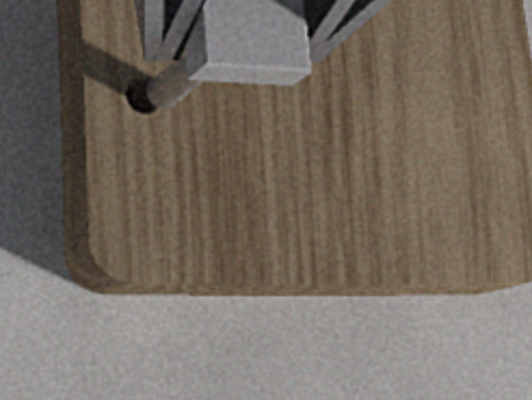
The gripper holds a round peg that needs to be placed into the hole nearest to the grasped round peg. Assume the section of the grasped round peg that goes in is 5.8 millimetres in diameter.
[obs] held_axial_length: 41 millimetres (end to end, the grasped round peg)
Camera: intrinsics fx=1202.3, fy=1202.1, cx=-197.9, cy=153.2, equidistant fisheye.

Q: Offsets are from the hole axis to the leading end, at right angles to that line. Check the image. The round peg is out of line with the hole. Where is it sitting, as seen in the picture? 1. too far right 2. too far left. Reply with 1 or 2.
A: 1
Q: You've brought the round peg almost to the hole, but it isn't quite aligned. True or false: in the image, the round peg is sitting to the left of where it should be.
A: False
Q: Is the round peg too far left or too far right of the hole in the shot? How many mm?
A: Right, 2.9 mm
